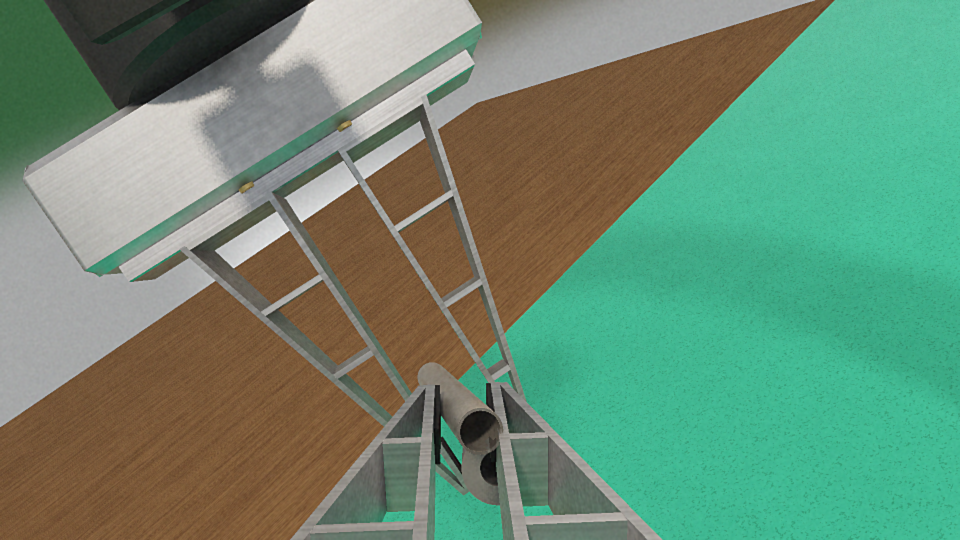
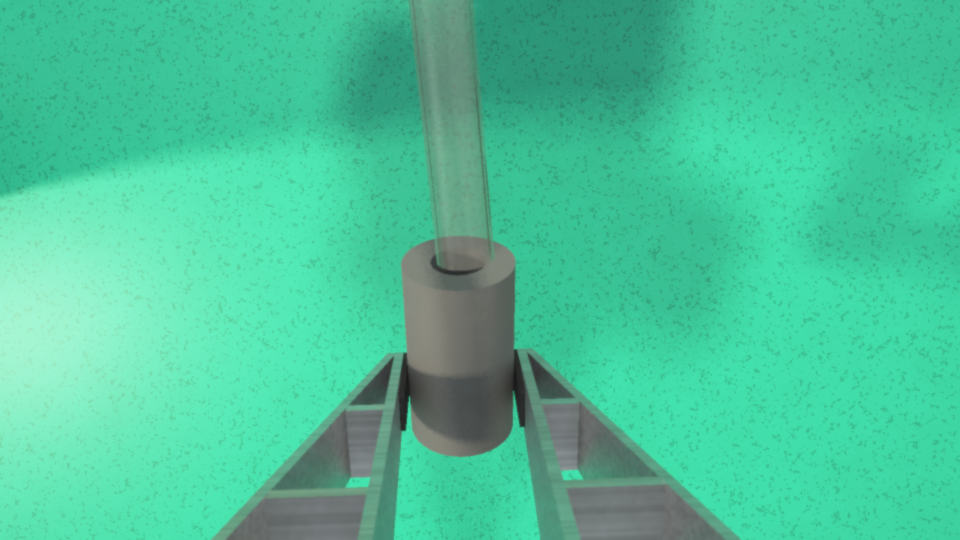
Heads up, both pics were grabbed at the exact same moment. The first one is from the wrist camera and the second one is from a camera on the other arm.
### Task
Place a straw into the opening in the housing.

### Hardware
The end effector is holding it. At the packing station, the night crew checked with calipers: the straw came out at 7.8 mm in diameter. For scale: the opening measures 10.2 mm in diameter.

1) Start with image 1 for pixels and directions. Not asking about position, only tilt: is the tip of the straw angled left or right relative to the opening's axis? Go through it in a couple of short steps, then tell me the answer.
Tip at (432, 376)
50 mm back along its center line: (456, 404)
If it were straight, that would be at (421, 381)
The difference has a component of 34.9 px right
At about 4.86 px/mm, that's 34.9 / 4.86 = 7.2 mm
Its back end leans asin(7.2 / 50) = 8° that way, so its tip points left
Answer: left

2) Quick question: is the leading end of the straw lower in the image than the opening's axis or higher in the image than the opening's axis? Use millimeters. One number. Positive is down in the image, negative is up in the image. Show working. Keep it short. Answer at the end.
Tip at (432, 376), opening at (497, 468)
Gap along the axis ≈ 17.6 mm
Pushed straight in, it lands at (434, 375)
Its miss has a component of 92.5 px up in the image
Scale that way ≈ 3.51 px/mm
Offset = 92.5 / 3.51 = 26.4 mm
Answer: -26.4

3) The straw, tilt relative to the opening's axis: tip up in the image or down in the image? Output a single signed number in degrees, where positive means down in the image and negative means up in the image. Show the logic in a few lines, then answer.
Tip at (432, 376)
50 mm back along its center line: (456, 404)
If it were straight, that would be at (421, 381)
The difference has a component of 22.5 px down in the image
At about 4.92 px/mm, that's 22.5 / 4.92 = 4.6 mm
Its back end leans asin(4.6 / 50) = 5° that way, so its tip points up in the image
Answer: -5

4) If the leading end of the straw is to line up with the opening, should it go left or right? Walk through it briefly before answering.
Tip at (432, 376), opening at (497, 468)
Gap along the axis ≈ 17.6 mm
Pushed straight in, it lands at (434, 375)
Its miss has a component of 63.2 px left
Scale that way ≈ 3.45 px/mm
Offset = 63.2 / 3.45 = 18.3 mm
Answer: right

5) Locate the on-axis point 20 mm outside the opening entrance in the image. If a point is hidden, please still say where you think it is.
(500, 478)

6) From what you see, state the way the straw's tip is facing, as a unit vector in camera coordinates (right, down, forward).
[-0.15, 0.02, 0.99]

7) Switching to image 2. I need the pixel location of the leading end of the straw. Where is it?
(465, 260)

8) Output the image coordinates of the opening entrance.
(458, 261)

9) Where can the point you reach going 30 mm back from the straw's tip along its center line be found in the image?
(443, 29)

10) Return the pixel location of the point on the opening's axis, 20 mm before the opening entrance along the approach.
(455, 158)

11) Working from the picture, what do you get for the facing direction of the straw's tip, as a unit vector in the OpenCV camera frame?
[0.09, 0.93, 0.35]

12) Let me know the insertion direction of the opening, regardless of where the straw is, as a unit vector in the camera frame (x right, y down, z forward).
[0.01, 0.87, 0.49]

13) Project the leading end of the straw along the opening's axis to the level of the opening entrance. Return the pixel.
(467, 366)

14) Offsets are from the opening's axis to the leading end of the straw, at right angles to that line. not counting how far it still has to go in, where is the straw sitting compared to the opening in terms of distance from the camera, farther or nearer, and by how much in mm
nearer, 32.1 mm
